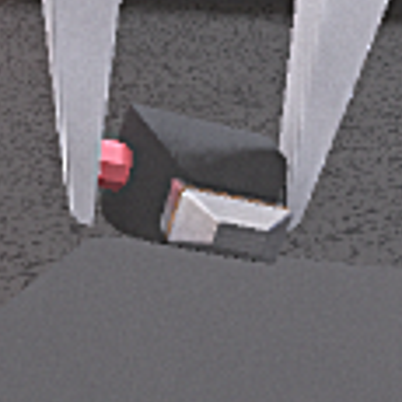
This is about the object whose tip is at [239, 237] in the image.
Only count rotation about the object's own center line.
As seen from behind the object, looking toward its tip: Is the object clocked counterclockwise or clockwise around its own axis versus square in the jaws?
counterclockwise
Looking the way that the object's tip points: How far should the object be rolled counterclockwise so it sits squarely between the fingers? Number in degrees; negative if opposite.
-10
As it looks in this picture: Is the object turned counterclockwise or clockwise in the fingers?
clockwise
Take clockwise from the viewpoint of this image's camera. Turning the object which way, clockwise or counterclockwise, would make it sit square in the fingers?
counterclockwise
